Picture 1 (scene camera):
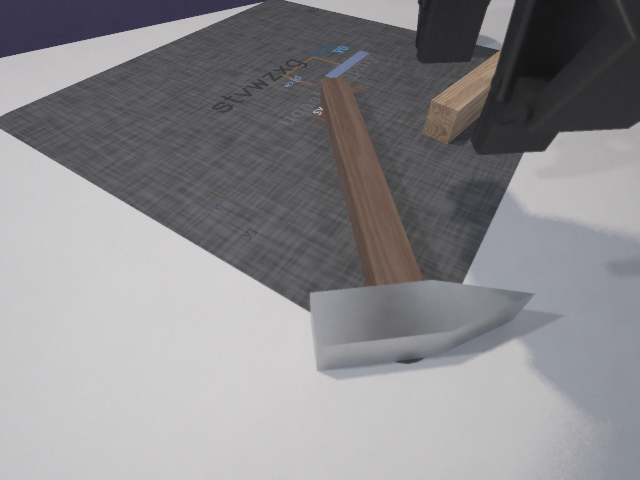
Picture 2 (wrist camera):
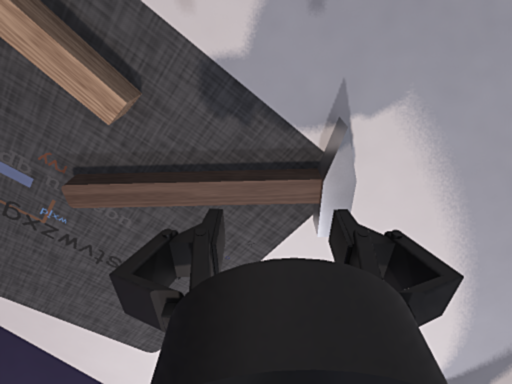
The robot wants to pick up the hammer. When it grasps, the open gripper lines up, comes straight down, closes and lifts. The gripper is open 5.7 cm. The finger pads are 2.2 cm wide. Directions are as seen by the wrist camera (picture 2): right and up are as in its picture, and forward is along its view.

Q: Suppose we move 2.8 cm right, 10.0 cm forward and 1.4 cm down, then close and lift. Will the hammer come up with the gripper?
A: No.

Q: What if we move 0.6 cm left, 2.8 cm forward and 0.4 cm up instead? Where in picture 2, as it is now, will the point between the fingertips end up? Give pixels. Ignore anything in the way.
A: (264, 213)

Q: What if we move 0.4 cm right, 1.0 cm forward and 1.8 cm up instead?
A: (283, 191)

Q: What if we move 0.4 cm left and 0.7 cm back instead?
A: (270, 226)

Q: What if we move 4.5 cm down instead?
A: (277, 308)

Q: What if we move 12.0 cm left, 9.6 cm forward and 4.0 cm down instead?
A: (133, 257)

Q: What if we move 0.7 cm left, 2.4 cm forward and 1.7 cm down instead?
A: (263, 247)

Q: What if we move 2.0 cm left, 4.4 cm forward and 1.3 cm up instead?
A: (244, 199)

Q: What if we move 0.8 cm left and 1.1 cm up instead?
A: (261, 203)
